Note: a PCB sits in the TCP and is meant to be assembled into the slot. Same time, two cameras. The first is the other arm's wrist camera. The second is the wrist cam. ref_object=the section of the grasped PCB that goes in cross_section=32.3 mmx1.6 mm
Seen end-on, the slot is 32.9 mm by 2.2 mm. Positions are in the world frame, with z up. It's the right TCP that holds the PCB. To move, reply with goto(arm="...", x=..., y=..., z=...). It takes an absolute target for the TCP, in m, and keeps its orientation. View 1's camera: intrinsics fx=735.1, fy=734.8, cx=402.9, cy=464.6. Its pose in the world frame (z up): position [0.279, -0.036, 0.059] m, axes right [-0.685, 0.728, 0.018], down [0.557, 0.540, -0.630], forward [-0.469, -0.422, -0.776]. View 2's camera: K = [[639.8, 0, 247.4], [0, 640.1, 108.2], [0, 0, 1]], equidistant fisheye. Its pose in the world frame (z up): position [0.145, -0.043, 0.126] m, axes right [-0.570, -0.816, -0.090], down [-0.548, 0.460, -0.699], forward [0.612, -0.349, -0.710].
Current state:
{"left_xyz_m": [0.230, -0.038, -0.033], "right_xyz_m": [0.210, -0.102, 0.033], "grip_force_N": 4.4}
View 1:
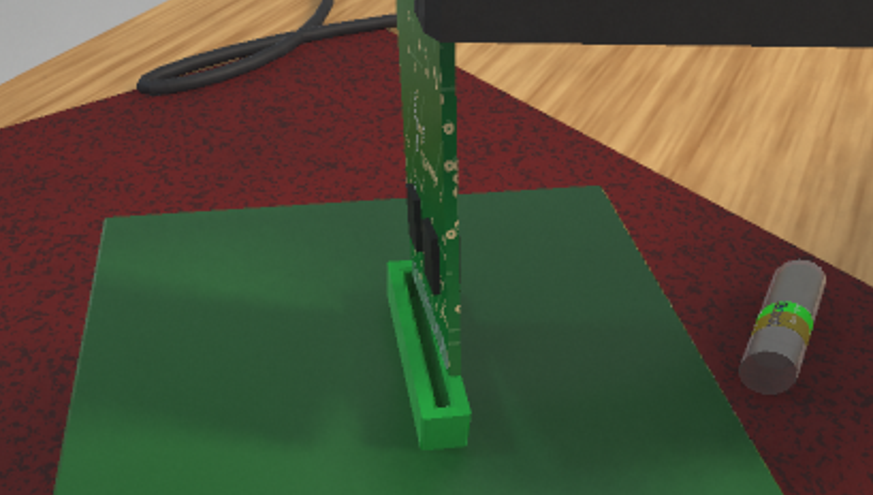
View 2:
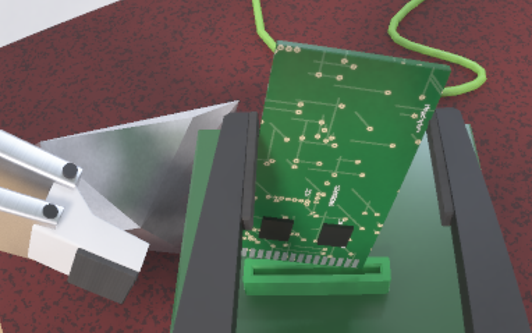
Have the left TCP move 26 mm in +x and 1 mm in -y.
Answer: goto(arm="left", x=0.256, y=-0.039, z=-0.033)
